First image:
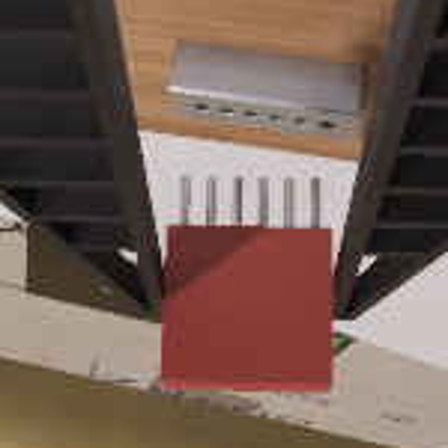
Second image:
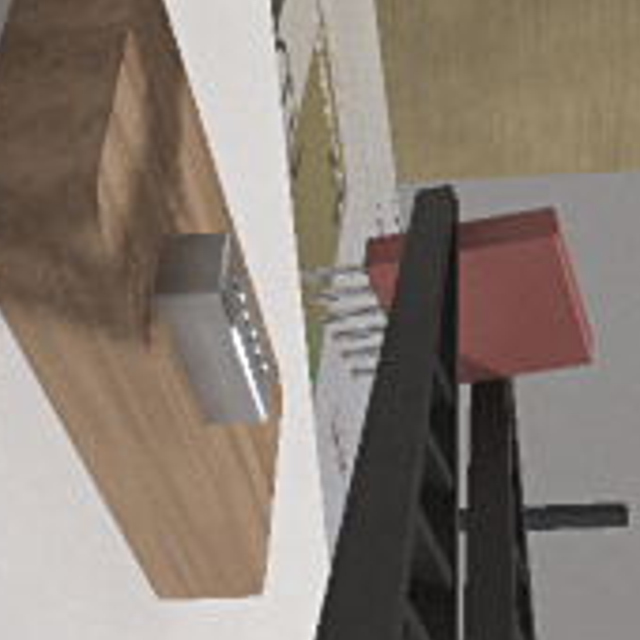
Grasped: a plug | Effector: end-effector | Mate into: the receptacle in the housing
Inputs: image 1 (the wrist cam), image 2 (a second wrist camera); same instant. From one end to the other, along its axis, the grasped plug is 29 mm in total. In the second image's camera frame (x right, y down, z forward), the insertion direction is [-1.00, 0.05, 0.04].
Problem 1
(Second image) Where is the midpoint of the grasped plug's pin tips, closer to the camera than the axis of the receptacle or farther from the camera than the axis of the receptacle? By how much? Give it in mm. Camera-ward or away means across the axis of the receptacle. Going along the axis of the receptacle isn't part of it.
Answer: 0.0 mm

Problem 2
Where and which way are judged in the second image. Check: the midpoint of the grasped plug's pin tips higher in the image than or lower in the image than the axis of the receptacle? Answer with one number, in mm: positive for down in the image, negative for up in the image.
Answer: 0.0

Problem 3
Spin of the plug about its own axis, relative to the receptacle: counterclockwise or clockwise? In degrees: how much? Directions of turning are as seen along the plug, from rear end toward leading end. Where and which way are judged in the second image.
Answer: 5° clockwise

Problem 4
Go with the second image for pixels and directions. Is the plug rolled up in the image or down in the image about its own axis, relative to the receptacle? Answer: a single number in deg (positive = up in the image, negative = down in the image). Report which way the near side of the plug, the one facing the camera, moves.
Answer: 5

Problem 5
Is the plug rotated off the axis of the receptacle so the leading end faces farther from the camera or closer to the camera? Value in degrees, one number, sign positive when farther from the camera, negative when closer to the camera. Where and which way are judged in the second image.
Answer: 8
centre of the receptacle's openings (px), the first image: (263, 116)
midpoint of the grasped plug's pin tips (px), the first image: (250, 178)
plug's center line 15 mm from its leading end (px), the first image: (248, 283)
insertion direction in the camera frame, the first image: [0.20, -0.95, 0.25]
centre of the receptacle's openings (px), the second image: (249, 331)
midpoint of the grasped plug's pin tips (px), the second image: (329, 327)
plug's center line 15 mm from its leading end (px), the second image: (453, 307)
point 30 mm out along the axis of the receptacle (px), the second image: (506, 319)
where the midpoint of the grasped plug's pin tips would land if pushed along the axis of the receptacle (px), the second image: (249, 331)
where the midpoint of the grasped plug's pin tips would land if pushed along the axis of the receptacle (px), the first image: (263, 116)
